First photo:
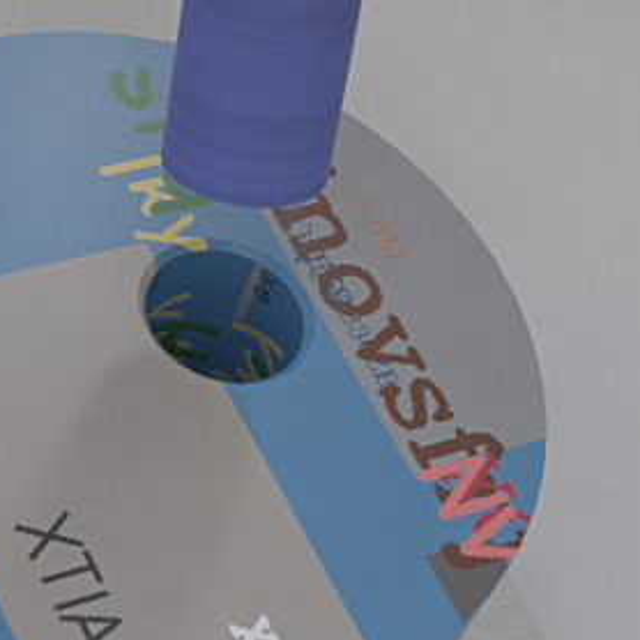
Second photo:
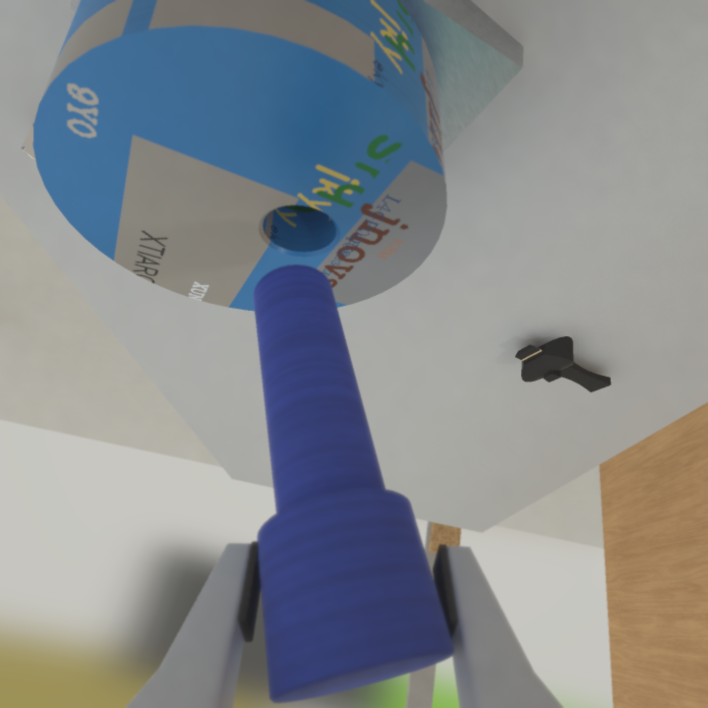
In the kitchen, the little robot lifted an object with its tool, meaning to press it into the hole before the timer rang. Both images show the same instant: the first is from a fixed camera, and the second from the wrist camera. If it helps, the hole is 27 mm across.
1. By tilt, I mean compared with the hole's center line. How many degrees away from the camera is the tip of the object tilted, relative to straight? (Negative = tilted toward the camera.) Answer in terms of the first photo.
-17°
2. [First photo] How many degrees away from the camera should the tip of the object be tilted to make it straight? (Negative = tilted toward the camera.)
17°
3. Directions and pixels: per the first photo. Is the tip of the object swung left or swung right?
It's swung right.
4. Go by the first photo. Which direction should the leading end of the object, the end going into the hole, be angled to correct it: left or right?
left
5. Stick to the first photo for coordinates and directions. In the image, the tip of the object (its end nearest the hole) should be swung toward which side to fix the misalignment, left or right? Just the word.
left
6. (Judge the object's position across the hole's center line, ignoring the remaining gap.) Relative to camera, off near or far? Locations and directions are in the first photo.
Far
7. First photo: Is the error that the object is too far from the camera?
Yes
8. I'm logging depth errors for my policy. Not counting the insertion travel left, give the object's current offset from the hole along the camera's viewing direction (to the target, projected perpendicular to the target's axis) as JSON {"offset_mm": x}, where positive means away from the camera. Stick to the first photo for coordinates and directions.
{"offset_mm": 2.3}
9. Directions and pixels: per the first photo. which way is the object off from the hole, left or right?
left
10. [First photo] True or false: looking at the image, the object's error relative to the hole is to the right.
False
